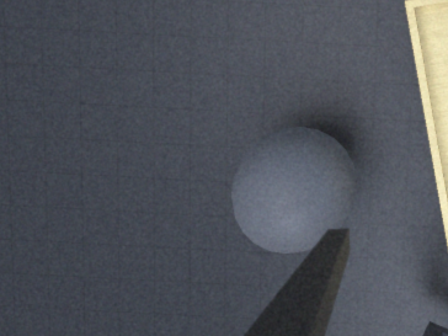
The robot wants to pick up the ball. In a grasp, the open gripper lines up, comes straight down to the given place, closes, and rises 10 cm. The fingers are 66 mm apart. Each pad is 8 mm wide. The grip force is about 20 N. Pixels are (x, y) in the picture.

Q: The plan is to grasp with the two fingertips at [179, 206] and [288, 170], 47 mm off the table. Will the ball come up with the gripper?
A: No
